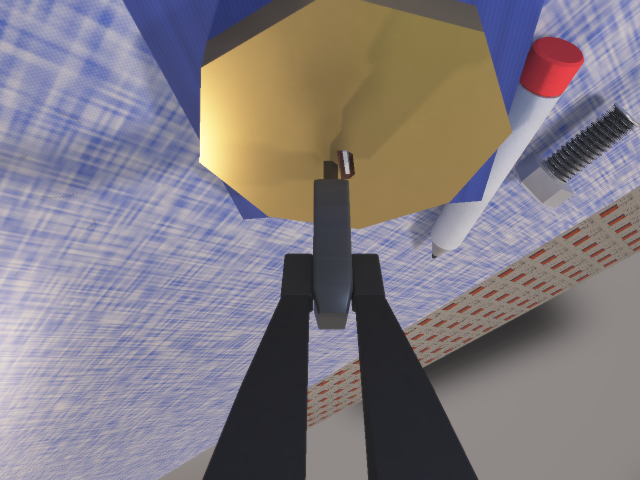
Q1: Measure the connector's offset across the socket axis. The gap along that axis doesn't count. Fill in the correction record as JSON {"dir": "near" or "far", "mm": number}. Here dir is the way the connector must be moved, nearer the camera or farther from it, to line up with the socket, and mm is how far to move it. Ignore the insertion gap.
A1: {"dir": "near", "mm": 1}
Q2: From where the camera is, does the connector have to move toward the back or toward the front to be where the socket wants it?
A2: front
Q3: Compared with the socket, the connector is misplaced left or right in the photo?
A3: Left
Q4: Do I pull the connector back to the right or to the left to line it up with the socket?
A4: right
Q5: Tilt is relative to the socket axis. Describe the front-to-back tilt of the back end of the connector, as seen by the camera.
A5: Leaning away from the camera
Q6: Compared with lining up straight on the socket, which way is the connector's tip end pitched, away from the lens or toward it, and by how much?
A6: Toward the lens, 2°
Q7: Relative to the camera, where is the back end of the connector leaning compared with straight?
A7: Away from the camera
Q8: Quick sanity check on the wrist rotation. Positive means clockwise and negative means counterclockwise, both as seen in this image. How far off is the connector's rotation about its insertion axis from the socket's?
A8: 8°
